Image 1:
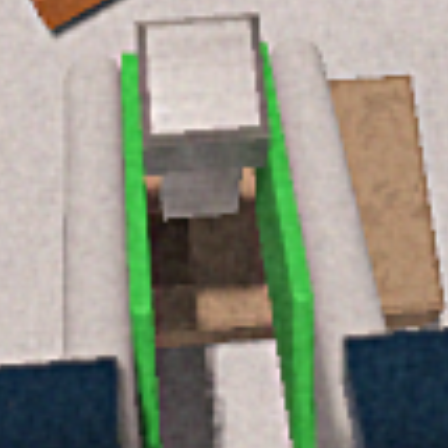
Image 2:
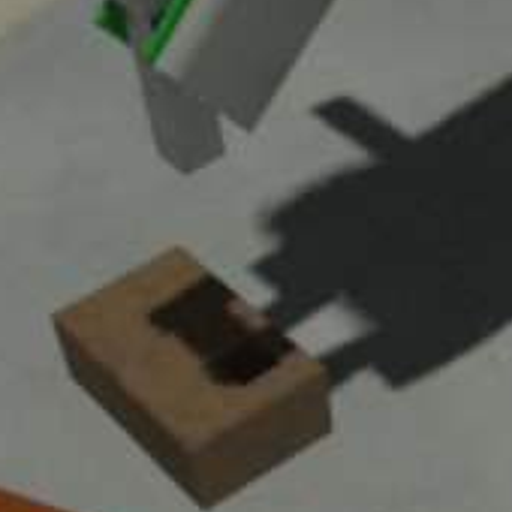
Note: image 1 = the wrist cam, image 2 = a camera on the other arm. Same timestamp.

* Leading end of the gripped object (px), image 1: [197, 177]
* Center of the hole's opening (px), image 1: [155, 249]
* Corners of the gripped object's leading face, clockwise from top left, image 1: [158, 143], [230, 137], [236, 213], [162, 219]
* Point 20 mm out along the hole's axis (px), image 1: [153, 223]
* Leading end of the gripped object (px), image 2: [191, 154]
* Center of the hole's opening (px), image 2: [246, 361]
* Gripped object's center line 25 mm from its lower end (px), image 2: [161, 15]
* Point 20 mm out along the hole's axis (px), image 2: [232, 280]
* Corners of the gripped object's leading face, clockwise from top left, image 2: [157, 154], [198, 132], [226, 154], [185, 176]
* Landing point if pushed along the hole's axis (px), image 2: [228, 348]
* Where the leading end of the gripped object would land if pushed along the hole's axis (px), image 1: [193, 242]
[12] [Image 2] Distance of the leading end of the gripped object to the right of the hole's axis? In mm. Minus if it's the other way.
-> -3
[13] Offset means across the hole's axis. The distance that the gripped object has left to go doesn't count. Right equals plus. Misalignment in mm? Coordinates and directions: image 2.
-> -3 mm
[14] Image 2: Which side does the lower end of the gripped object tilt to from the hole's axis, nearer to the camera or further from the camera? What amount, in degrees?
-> Further, 1°
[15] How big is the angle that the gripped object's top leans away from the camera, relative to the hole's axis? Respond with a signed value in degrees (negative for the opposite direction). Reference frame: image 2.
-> -1
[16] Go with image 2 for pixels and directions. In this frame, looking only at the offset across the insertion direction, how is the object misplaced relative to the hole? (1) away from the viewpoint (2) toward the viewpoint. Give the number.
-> 1
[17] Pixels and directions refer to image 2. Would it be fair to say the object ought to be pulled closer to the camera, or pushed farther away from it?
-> pulled
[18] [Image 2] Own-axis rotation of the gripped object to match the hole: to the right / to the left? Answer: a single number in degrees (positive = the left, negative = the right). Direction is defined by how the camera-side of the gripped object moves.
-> 0
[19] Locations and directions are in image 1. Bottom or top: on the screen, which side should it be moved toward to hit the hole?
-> bottom
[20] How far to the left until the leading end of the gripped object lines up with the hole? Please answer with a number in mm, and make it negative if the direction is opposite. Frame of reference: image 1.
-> 5
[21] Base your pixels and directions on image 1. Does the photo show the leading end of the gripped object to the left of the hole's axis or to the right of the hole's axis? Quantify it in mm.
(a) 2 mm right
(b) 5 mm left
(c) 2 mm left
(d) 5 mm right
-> d
